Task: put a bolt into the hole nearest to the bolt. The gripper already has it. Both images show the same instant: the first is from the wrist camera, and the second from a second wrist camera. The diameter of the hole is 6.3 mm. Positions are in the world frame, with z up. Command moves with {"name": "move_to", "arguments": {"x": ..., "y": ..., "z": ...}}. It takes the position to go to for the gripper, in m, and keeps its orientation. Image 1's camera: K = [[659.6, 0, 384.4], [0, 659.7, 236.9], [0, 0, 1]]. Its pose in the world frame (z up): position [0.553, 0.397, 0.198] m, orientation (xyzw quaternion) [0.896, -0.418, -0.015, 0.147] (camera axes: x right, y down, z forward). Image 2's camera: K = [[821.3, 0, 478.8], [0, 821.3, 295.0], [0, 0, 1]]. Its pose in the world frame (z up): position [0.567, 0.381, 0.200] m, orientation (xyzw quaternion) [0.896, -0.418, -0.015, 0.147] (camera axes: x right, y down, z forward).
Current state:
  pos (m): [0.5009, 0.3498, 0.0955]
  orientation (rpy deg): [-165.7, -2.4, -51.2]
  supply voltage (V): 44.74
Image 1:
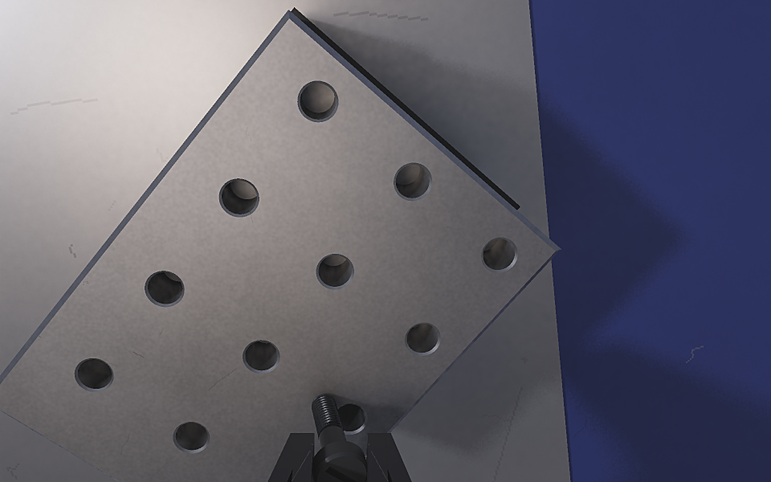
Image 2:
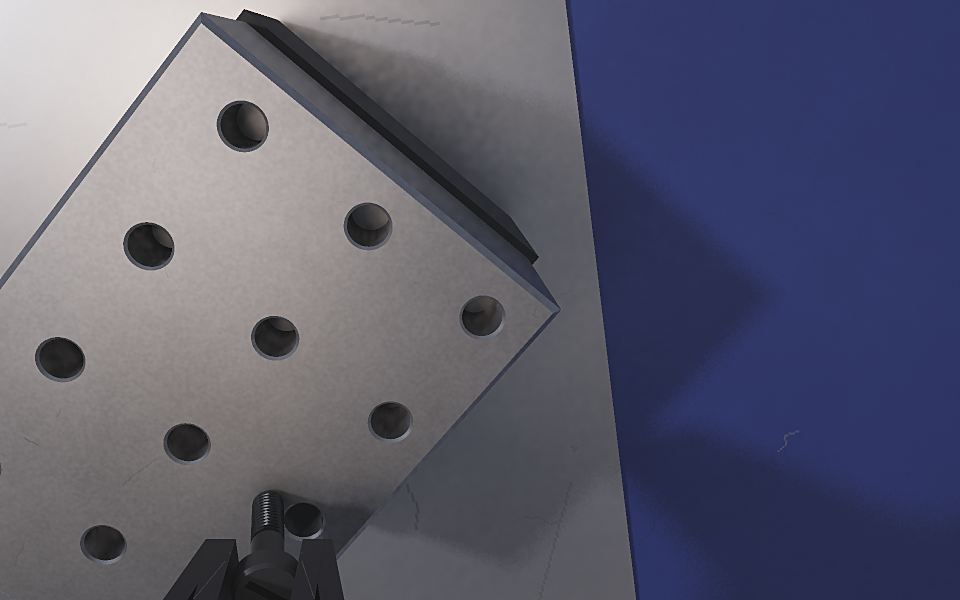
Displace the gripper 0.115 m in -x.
{"name": "move_to", "arguments": {"x": 0.3859, "y": 0.3498, "z": 0.0955}}
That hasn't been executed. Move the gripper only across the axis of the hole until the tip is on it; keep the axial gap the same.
{"name": "move_to", "arguments": {"x": 0.5013, "y": 0.3432, "z": 0.0955}}
